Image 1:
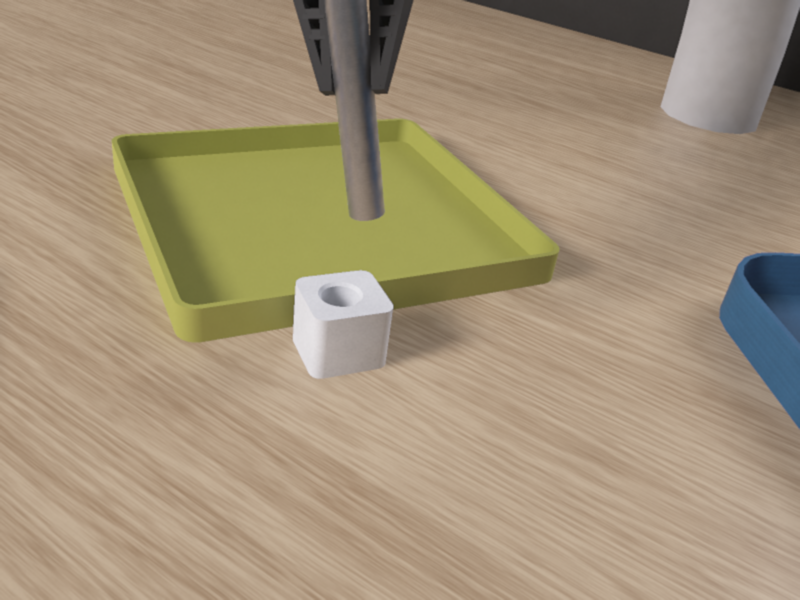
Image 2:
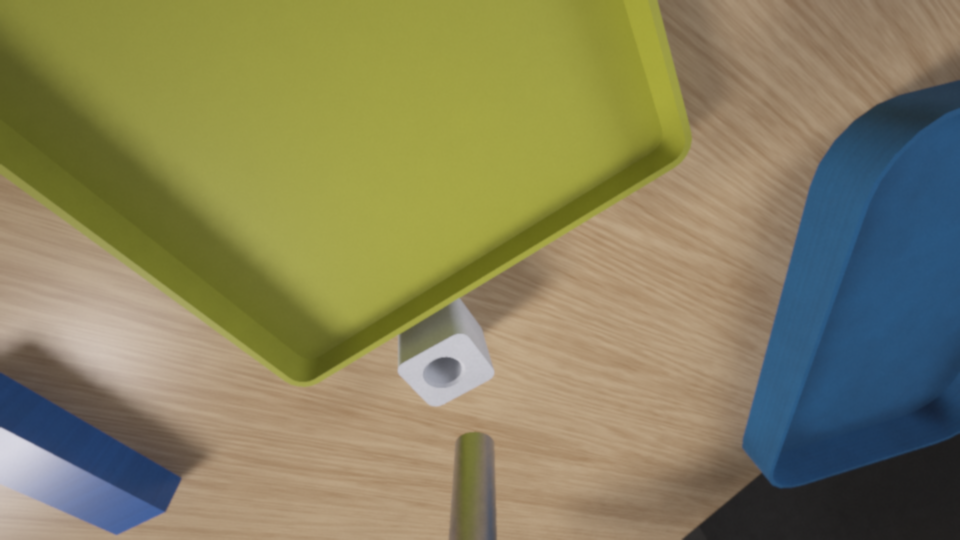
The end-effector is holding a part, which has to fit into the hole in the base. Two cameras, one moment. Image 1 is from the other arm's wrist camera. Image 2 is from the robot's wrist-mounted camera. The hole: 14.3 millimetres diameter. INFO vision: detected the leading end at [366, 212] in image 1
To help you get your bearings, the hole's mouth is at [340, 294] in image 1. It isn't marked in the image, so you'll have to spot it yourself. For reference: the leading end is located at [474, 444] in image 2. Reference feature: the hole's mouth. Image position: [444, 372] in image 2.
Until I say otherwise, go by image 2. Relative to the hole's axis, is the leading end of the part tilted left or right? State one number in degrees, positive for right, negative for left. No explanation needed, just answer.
11
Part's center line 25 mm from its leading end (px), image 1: [359, 144]
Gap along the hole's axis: 34.2 mm
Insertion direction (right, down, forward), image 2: [-0.18, -0.50, 0.85]
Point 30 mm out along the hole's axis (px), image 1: [347, 222]
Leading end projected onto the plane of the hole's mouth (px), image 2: [460, 368]
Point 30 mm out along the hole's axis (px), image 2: [453, 439]
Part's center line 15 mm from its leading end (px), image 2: [473, 491]

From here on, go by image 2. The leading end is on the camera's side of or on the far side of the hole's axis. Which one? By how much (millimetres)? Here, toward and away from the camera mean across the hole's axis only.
0.8 mm to the camera's side

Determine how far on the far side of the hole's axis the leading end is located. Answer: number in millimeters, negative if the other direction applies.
-0.8
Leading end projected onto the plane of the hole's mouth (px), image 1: [358, 294]
